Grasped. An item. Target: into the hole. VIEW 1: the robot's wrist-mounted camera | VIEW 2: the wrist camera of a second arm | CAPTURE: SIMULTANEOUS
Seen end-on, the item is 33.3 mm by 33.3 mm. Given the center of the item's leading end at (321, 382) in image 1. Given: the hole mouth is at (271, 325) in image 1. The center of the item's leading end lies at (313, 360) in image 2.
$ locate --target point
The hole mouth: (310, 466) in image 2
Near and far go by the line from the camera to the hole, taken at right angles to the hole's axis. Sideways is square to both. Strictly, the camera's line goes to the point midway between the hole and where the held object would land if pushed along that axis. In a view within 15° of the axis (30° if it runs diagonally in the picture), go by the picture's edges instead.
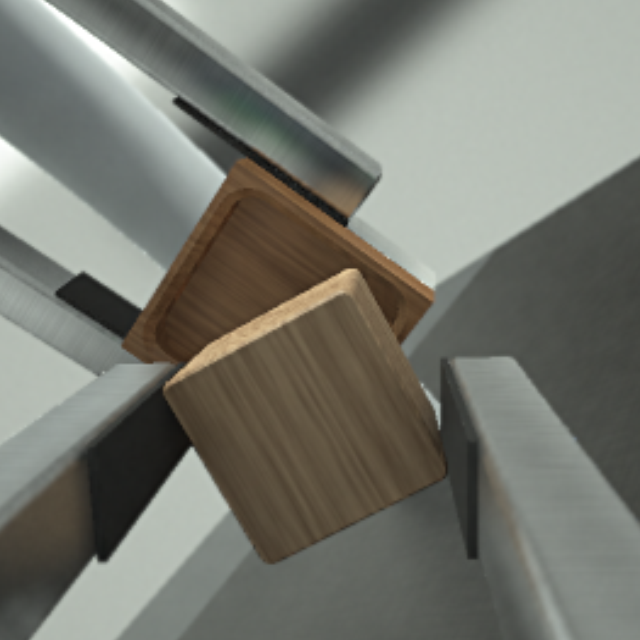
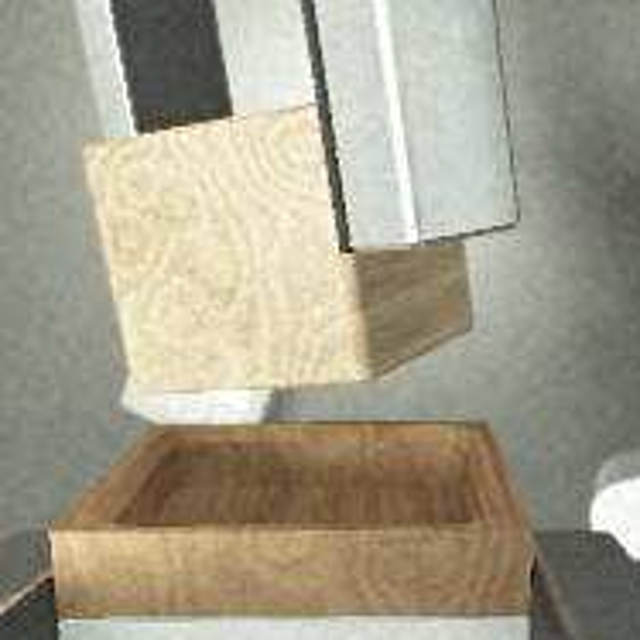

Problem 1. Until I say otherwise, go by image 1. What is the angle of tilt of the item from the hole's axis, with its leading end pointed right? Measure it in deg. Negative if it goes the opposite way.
-1
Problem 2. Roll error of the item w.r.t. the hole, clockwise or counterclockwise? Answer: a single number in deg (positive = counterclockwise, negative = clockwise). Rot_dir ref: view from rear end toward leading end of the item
-26
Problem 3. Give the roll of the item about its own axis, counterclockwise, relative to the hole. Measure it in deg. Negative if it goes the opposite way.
-26
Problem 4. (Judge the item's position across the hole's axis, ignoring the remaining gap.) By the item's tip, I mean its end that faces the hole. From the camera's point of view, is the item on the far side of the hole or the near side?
The far side
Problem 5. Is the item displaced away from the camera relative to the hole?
Yes
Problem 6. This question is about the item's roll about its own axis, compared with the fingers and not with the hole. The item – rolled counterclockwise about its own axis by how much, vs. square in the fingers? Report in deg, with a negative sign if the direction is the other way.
27
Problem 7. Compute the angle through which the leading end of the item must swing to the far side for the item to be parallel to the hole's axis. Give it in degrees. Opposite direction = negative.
-8
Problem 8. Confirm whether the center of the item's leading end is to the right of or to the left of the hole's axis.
Right
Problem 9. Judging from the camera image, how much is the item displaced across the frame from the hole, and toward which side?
14 mm toward the right
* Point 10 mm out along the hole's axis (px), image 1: (259, 340)
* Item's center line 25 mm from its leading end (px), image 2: (279, 160)
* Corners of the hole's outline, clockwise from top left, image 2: (175, 428), (465, 427), (492, 518), (97, 520)
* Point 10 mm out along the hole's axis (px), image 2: (307, 383)
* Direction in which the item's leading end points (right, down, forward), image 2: [0.14, 0.95, 0.27]
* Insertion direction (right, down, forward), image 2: [0.00, 0.96, 0.27]
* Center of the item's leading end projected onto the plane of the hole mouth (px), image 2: (315, 437)
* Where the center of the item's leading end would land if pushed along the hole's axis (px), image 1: (329, 363)
